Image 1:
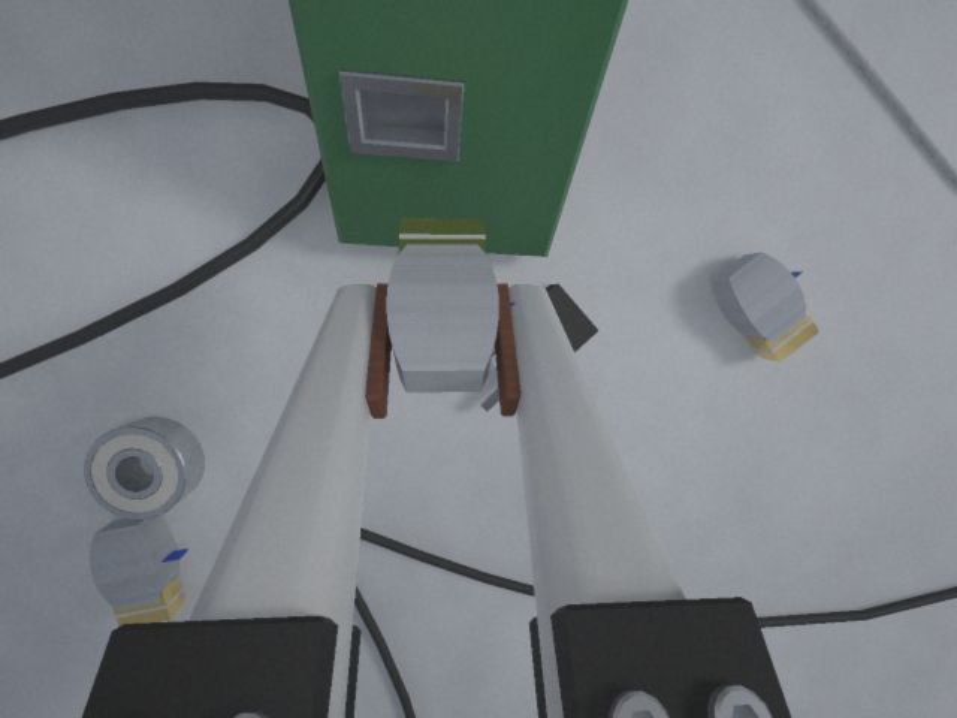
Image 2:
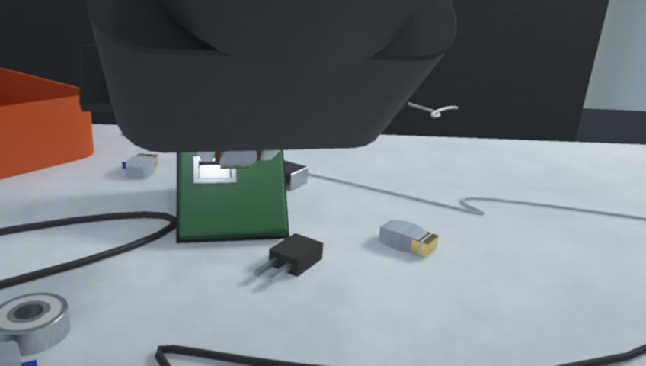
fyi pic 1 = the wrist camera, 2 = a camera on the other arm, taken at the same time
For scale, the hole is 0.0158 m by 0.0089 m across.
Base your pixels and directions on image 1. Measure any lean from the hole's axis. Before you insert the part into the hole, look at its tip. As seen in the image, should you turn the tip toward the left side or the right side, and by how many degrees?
The right side, 3 degrees

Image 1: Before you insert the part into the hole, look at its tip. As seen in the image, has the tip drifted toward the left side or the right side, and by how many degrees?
The left side, 3 degrees

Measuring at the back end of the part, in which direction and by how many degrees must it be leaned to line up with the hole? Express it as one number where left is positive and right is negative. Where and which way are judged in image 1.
+3°

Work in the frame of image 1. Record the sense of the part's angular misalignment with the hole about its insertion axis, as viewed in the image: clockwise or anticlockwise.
anticlockwise

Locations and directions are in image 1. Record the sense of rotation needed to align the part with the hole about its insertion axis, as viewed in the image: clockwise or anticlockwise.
clockwise

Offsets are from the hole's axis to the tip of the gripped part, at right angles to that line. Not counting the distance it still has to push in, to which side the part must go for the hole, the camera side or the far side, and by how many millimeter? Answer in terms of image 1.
To the camera side, 5.1 mm.

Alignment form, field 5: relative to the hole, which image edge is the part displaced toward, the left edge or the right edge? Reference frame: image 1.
Right edge

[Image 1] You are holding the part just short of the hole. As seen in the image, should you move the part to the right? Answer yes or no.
No

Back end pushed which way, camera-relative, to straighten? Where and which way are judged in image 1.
Toward the camera.

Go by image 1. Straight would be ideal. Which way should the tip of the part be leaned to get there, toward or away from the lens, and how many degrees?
Away from the lens, 4°
